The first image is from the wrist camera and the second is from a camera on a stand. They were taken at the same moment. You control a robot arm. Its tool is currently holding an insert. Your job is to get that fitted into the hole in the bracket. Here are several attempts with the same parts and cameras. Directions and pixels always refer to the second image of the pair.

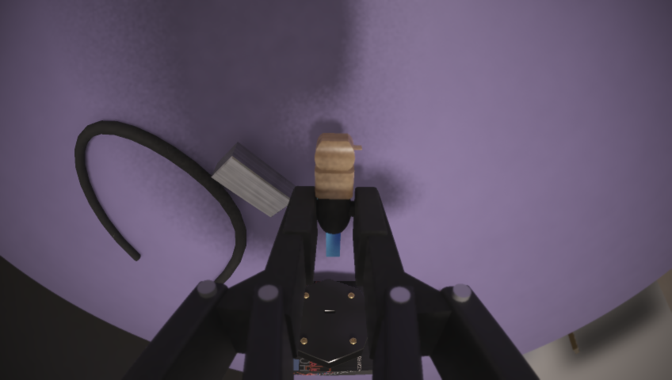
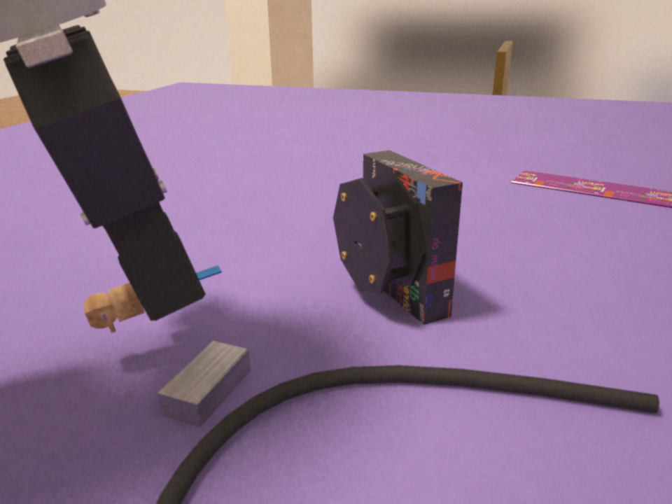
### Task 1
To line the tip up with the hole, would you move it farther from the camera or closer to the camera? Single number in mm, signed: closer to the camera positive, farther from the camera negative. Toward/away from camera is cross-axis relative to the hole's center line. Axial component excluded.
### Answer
0.8

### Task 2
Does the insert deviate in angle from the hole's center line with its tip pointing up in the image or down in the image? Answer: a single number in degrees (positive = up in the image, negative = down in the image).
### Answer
7

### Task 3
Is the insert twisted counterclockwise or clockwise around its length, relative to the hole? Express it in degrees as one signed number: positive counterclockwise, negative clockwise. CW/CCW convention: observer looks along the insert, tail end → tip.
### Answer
-1

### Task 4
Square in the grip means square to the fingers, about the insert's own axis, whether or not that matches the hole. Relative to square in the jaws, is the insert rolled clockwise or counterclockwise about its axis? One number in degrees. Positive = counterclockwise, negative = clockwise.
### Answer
0

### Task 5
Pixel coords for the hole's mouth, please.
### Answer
(358, 244)

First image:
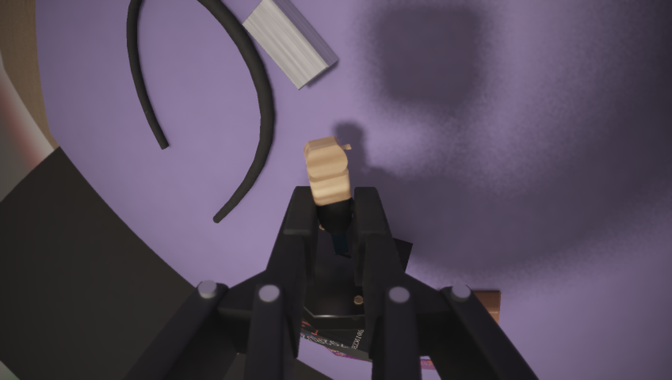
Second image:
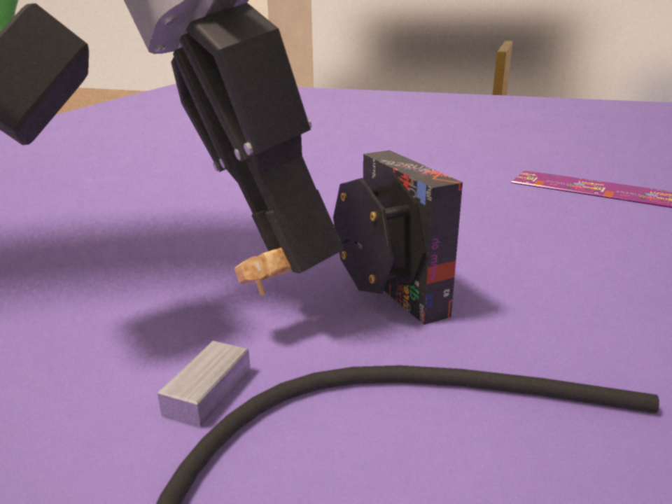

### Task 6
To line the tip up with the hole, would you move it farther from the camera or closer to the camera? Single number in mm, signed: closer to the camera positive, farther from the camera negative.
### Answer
-1.5

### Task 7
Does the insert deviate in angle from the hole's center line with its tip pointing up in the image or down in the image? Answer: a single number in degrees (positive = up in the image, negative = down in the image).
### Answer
5

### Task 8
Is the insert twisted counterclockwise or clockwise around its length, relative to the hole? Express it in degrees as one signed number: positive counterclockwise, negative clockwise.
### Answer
34

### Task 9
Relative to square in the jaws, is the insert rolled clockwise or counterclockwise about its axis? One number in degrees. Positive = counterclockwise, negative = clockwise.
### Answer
13

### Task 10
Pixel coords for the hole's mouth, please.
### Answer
(358, 244)

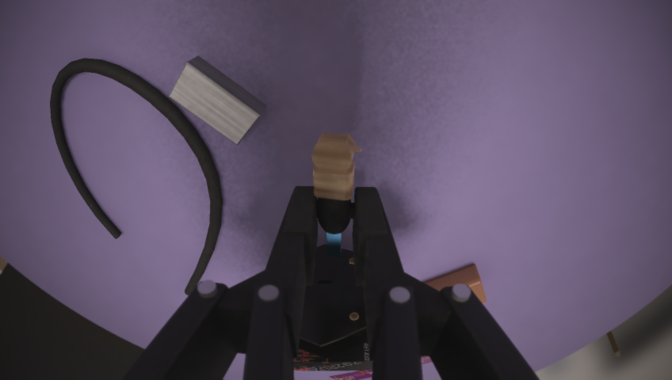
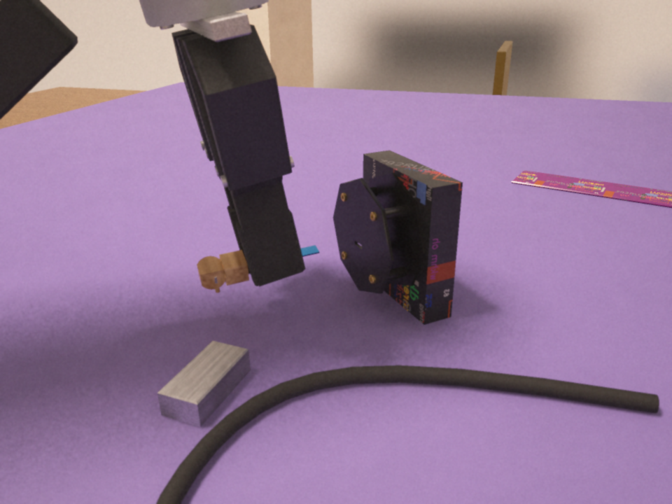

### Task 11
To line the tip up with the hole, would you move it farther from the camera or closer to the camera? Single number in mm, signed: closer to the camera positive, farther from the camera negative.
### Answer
6.1

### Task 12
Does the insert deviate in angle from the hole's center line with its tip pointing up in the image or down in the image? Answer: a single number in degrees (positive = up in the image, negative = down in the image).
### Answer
1

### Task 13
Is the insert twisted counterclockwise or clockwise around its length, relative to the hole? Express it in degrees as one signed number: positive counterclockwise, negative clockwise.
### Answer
-10

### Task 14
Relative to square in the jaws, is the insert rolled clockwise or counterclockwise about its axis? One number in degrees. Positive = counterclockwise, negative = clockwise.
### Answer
-10

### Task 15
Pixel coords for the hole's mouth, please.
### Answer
(358, 244)

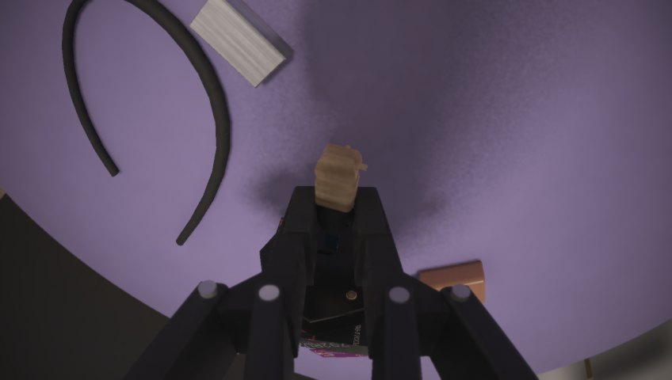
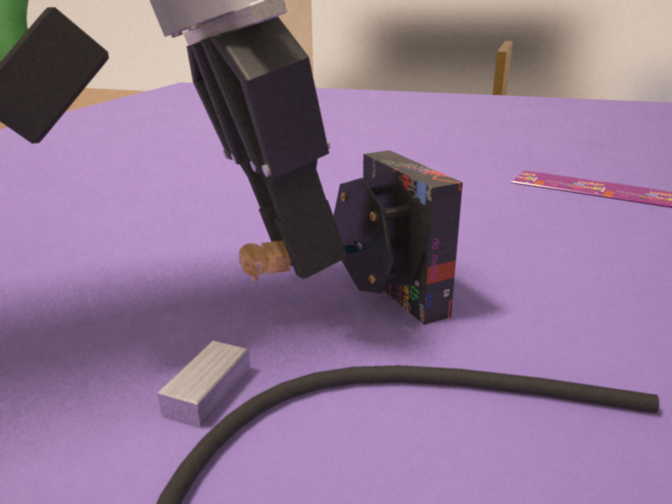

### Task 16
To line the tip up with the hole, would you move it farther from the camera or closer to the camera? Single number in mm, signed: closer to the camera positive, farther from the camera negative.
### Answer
3.0

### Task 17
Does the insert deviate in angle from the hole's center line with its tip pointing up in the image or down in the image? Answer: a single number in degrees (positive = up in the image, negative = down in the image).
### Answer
-5

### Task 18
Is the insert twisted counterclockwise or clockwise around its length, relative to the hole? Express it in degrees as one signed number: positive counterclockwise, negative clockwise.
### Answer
-8

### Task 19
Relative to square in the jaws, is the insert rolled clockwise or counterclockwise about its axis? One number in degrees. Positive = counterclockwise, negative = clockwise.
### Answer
-16

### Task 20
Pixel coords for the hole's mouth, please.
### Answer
(358, 244)

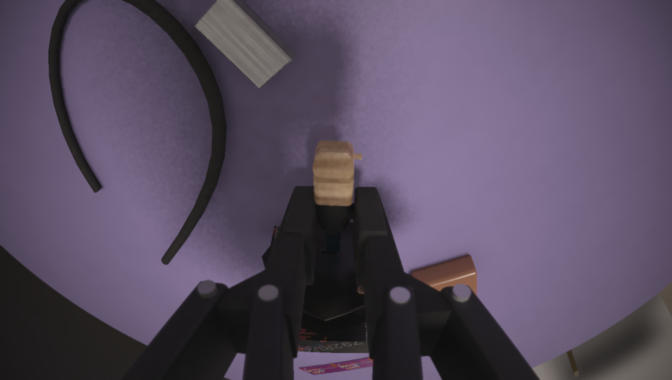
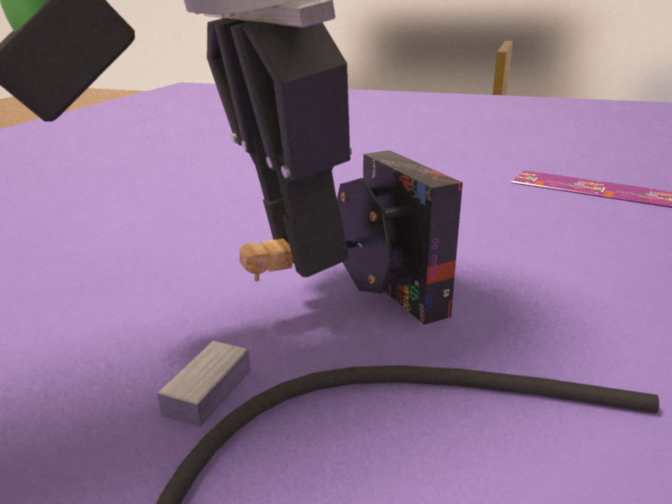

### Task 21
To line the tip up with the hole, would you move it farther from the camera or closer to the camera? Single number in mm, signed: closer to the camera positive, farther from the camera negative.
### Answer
1.8

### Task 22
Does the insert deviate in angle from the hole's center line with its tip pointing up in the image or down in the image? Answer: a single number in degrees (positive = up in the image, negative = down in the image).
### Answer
-3

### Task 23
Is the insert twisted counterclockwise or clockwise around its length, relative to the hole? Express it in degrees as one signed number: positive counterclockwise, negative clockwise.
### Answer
-3

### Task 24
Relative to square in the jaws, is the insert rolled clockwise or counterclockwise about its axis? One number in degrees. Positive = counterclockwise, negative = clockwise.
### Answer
-3

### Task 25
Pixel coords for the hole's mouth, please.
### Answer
(358, 244)
